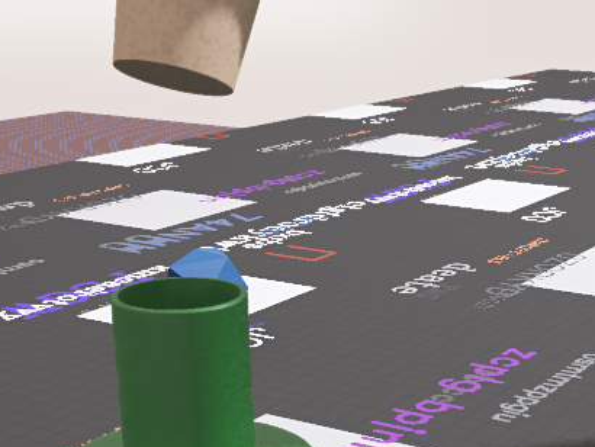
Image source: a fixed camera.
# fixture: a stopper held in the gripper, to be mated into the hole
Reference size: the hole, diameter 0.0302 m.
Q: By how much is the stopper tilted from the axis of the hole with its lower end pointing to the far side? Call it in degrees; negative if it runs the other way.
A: -17
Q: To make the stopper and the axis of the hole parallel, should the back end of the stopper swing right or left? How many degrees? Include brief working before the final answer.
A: Lower end at [173, 78]
10 mm back along its center line: [181, 31]
If it were straight, that would be at [170, 28]
The difference has a component of 11.3 px right
At about 4.89 px/mm, that's 11.3 / 4.89 = 2.3 mm
Its back end leans asin(2.3 / 10) = 13° that way, so its lower end points left
Answer: 13° left
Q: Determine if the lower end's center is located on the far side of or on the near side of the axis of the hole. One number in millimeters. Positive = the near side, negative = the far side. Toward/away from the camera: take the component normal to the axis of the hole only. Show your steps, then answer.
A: Lower end at [173, 78], hole at [179, 293]
Gap along the axis ≈ 54.6 mm
Pushed straight in, it lands at [189, 328]
Its miss has a component of 35.1 px to the near side
Scale that way ≈ 1.15 px/mm
Offset = 35.1 / 1.15 = 30.5 mm
Answer: 30.5
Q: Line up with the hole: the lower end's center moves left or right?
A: Left
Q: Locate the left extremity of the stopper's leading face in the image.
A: [112, 64]
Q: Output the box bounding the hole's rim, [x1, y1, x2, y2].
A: [117, 278, 240, 310]
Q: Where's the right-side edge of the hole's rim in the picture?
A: [241, 290]
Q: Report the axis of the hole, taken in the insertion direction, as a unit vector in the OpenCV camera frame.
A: [-0.01, 0.93, 0.37]
